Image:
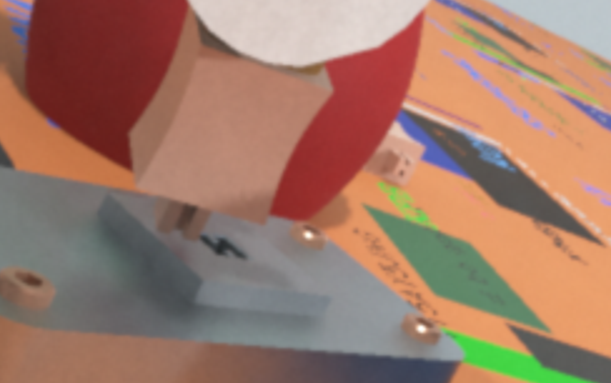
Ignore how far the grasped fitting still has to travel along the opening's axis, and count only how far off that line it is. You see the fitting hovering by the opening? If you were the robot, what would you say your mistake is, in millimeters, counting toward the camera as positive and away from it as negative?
+4.3 mm
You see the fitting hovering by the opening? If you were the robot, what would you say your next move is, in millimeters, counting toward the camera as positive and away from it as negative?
-4.3 mm
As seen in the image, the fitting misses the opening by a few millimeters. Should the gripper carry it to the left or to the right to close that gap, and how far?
To the right, 4.9 mm
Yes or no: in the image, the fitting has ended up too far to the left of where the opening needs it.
Yes
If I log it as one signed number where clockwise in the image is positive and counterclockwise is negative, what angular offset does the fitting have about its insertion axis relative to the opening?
25.4°
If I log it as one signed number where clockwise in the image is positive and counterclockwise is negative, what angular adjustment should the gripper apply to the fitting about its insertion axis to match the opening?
-25.4°
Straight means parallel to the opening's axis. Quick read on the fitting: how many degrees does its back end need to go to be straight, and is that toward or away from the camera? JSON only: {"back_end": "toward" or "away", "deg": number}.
{"back_end": "away", "deg": 10.9}
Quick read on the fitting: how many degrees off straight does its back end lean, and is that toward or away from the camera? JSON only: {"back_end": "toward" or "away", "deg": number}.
{"back_end": "toward", "deg": 10.9}
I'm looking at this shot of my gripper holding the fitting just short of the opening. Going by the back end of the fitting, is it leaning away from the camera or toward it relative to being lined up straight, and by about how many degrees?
Toward the camera, 10.9°
